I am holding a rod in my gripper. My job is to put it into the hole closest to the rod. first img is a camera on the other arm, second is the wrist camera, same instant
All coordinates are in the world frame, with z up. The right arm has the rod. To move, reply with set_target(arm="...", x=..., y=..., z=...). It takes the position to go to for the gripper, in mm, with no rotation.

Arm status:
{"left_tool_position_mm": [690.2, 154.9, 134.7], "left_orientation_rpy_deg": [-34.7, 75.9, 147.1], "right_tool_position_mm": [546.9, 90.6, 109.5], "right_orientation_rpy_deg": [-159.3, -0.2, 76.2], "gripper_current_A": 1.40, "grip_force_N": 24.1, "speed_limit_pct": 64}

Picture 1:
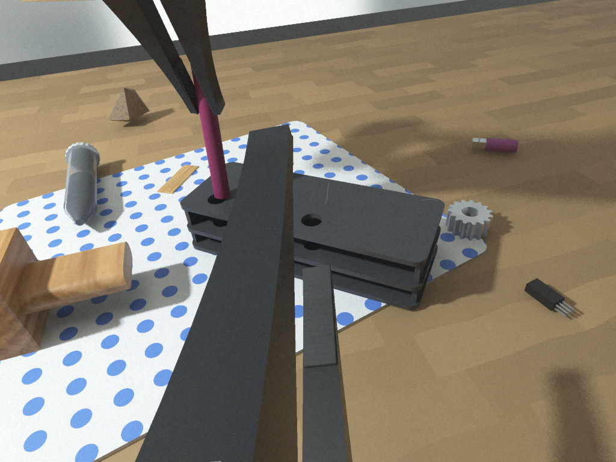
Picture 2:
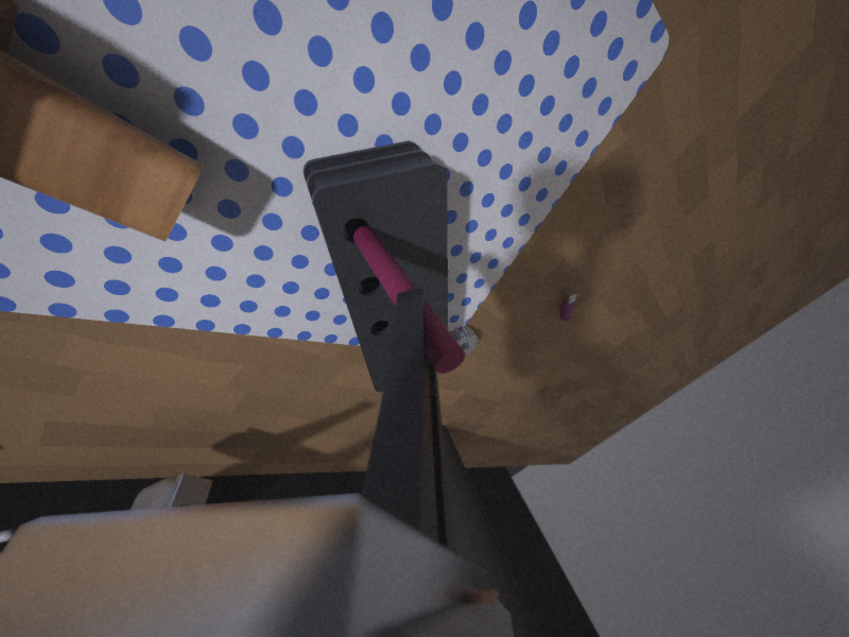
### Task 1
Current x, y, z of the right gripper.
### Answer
[546.9, 90.6, 109.5]
